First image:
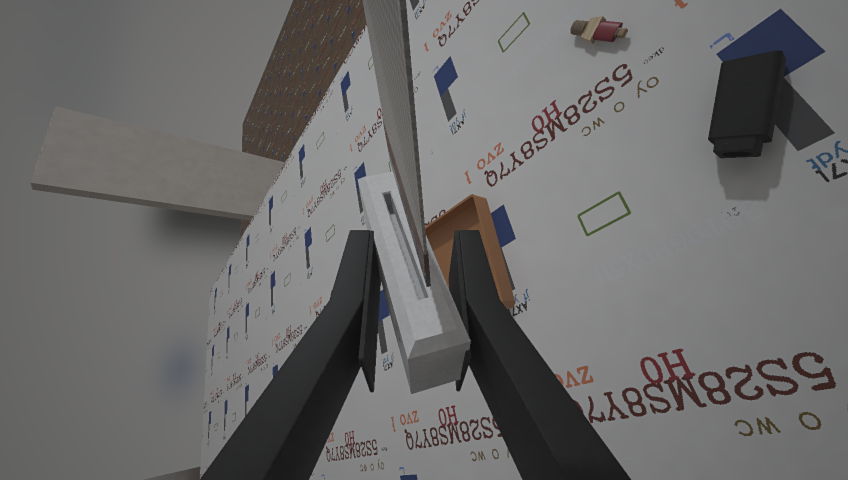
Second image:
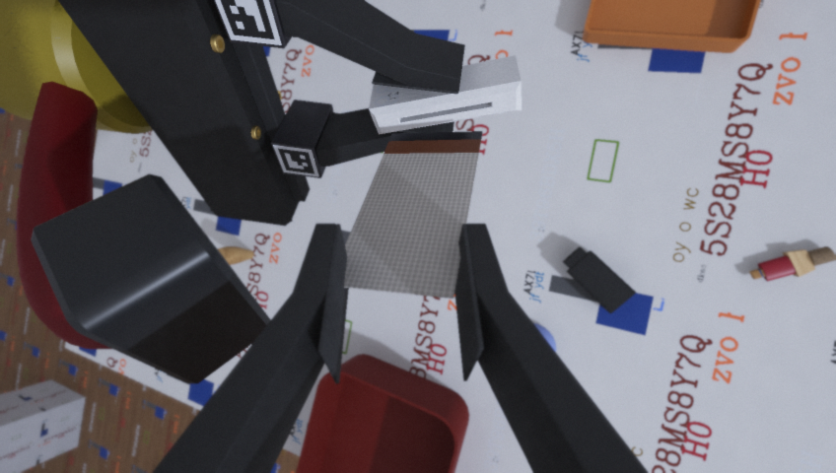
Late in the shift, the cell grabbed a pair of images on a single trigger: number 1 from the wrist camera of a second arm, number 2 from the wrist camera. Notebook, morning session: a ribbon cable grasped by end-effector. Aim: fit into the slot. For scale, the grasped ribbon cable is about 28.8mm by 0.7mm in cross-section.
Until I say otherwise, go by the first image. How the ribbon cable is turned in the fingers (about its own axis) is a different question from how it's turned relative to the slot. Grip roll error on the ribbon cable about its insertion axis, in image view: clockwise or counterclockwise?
counterclockwise
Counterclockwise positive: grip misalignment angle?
+13°
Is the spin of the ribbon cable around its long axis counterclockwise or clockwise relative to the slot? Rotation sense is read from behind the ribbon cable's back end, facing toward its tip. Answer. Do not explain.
clockwise
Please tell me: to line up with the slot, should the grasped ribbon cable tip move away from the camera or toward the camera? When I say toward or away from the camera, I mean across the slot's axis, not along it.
away
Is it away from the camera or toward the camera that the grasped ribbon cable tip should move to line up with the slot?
away
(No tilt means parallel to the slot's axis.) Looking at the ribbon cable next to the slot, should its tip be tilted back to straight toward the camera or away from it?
Its tip should be tilted back toward the camera.
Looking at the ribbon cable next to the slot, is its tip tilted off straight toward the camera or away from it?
Its tip is tilted off away from the camera.
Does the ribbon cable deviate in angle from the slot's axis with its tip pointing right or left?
right
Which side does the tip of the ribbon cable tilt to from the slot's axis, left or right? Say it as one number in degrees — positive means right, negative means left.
3
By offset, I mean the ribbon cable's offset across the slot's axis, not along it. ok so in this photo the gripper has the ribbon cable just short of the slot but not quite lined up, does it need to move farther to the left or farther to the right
farther to the left
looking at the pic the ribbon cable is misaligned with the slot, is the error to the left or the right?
to the right
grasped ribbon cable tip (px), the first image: (407, 216)
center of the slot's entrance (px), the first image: (402, 238)
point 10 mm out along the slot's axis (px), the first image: (399, 199)
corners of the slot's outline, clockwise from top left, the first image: (382, 193), (390, 191), (428, 296), (419, 299)
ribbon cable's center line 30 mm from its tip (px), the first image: (384, 55)
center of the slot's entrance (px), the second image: (444, 113)
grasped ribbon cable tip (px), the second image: (435, 133)
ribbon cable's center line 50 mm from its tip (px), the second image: (395, 266)
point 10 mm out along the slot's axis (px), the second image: (444, 133)
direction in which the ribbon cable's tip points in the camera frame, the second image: [0.22, -0.77, 0.60]
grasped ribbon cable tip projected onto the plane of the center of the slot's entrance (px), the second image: (436, 116)
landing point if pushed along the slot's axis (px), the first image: (409, 247)
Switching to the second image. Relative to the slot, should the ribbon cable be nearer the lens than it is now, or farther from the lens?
Nearer
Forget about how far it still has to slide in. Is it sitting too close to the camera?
No
